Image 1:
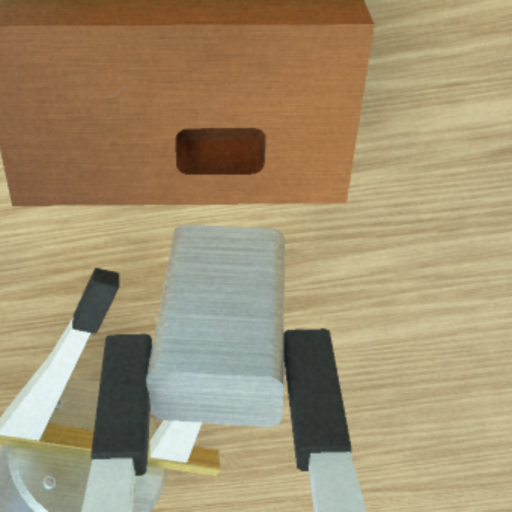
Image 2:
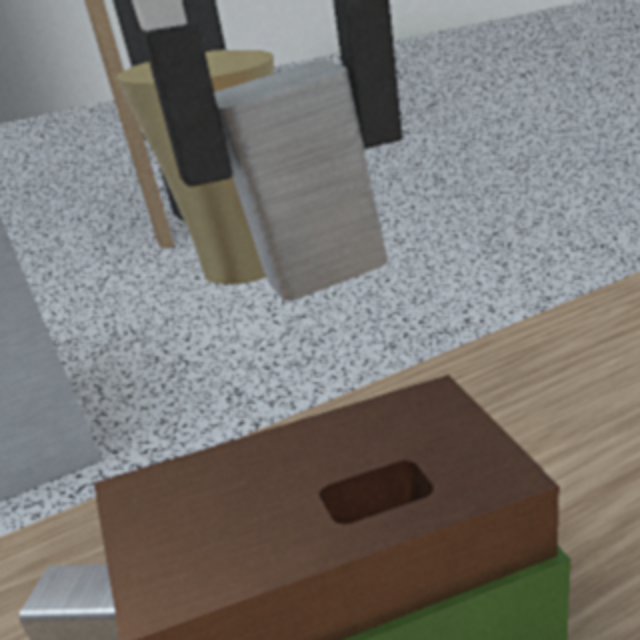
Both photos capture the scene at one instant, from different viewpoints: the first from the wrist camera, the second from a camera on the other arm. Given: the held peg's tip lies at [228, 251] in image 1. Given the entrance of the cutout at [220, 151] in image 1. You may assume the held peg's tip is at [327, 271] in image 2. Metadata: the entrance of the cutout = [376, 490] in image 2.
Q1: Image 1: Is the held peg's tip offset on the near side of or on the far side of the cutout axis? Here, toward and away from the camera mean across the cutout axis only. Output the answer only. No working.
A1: near side
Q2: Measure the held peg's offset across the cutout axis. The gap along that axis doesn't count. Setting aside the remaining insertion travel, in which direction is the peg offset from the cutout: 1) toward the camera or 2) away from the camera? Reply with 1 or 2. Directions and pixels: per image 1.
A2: 1
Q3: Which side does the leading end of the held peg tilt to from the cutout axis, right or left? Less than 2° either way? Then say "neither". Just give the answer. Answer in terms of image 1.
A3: right
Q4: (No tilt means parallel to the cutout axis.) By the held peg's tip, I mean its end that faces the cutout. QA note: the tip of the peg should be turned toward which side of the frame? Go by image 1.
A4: Left
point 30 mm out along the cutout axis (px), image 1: [223, 219]
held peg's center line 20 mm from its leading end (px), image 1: [222, 320]
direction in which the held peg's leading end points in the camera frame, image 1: [0.09, -0.60, 0.80]
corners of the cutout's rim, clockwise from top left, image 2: [314, 488], [411, 456], [439, 493], [337, 528]
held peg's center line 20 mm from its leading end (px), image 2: [302, 181]
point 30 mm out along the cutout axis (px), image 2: [360, 389]
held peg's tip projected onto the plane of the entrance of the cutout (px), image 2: [360, 465]
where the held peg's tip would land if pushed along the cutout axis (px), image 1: [221, 118]
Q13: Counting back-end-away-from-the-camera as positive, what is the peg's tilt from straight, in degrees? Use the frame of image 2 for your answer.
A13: -2 degrees
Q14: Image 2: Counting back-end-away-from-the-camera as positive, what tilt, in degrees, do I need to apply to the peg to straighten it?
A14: 2 degrees
